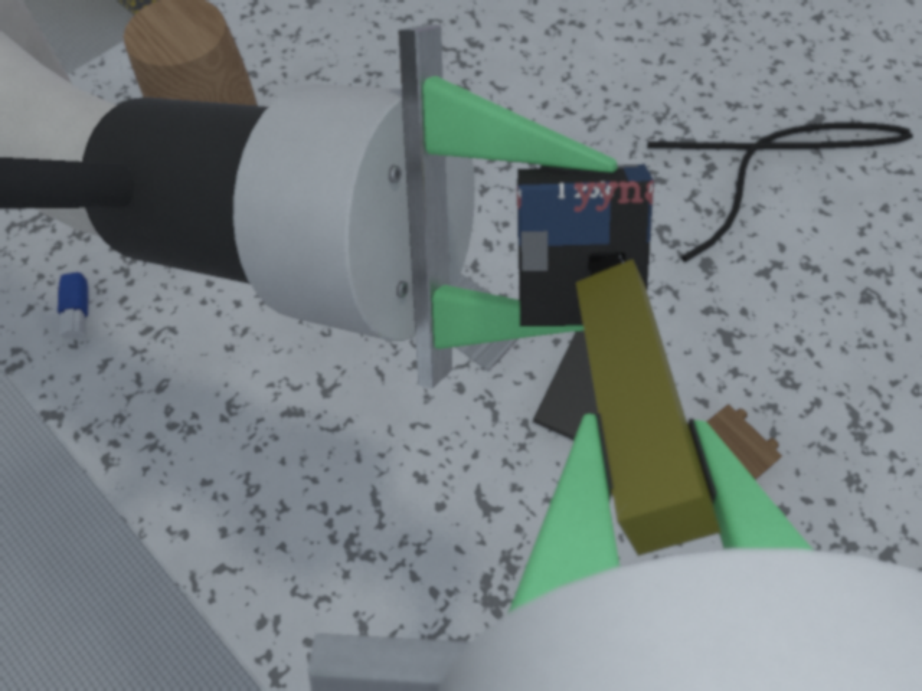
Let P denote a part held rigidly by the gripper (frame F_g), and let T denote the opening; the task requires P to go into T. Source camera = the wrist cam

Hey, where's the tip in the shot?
[606, 263]
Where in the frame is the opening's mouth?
[606, 261]
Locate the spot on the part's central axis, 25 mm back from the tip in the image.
[619, 320]
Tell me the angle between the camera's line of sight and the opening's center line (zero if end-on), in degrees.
21
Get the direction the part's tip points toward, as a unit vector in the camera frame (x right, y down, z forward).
[0.05, -0.60, 0.80]
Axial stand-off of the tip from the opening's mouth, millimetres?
0.5 mm
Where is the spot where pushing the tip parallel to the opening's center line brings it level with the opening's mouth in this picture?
[605, 262]
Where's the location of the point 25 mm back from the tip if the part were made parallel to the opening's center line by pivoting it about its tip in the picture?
[615, 303]
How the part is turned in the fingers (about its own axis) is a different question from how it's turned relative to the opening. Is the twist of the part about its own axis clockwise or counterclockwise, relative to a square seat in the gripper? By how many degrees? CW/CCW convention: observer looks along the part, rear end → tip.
30° counterclockwise
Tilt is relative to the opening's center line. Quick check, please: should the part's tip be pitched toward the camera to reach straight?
No
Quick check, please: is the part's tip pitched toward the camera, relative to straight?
Yes
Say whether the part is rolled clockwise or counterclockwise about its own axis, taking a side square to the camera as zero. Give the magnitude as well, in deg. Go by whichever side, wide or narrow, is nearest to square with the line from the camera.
10° counterclockwise
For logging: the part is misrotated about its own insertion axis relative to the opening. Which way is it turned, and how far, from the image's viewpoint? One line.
counterclockwise 24 degrees
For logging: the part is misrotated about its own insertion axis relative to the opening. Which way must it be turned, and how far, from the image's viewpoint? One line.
clockwise 24 degrees
